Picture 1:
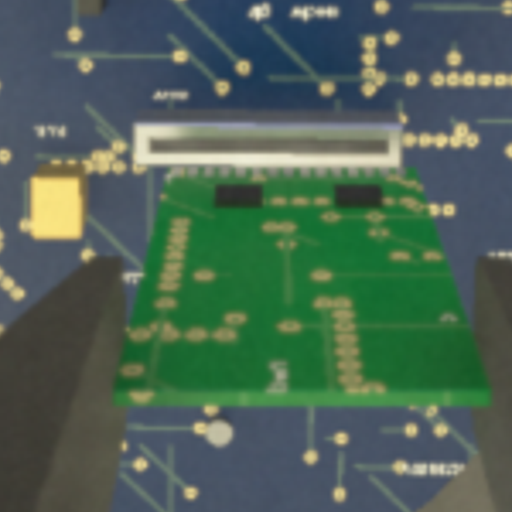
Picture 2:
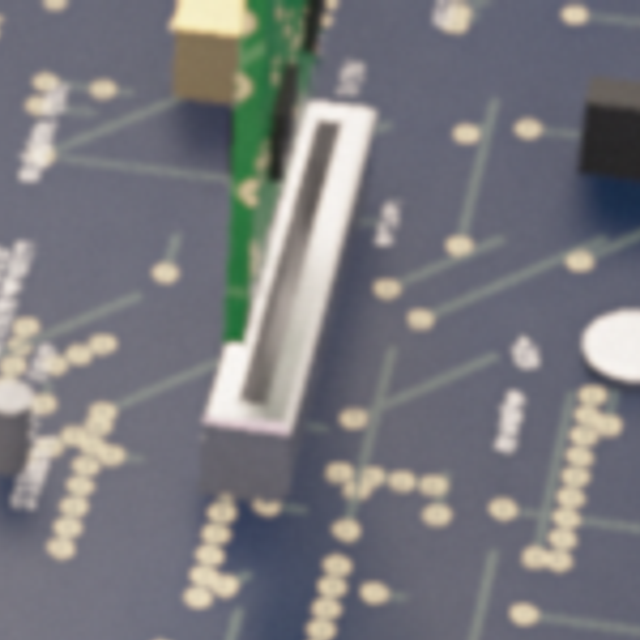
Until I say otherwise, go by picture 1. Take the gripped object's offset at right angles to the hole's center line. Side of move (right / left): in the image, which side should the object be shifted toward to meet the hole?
Left

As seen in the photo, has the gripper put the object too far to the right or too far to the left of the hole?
It has put it too far to the right.

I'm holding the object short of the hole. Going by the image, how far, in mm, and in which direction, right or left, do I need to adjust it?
3 mm, left

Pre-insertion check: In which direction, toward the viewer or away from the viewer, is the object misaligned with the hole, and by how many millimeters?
Away from the viewer, 1 mm

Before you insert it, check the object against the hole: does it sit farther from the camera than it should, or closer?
Farther
